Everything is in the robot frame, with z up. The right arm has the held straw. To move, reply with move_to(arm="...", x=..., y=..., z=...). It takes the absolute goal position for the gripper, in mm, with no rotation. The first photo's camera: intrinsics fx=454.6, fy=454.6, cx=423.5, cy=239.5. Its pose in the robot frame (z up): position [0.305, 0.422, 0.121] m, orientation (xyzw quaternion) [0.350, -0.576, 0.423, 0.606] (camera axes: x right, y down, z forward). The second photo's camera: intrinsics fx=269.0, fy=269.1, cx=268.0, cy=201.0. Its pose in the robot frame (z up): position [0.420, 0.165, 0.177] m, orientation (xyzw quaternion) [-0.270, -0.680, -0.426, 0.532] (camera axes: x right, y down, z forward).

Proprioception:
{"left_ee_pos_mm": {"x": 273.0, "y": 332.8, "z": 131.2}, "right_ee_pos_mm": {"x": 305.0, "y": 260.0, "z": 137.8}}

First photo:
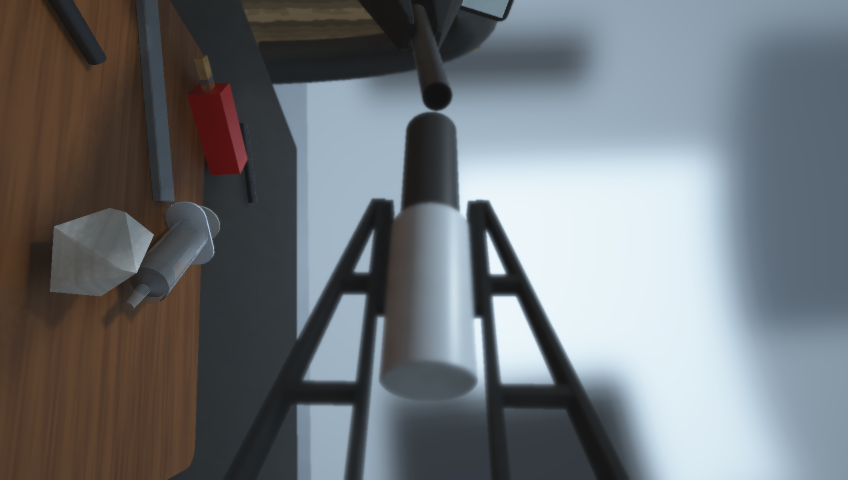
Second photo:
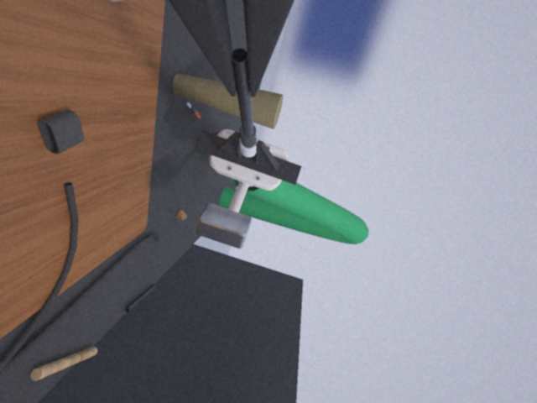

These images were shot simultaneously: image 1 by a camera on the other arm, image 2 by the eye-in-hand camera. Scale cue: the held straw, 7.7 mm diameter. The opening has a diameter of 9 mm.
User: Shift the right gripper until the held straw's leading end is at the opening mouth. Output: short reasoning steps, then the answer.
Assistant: Now at {"x": 305.0, "y": 260.0, "z": 137.8}
Move by {"x": -7.5, "y": 7.2, "z": -2.6}
x: 305.0 - 7.5 = 297.5
y: 260.0 + 7.2 = 267.2
z: 137.8 - 2.6 = 135.2
Answer: move_to(arm="right", x=297.5, y=267.2, z=135.2)
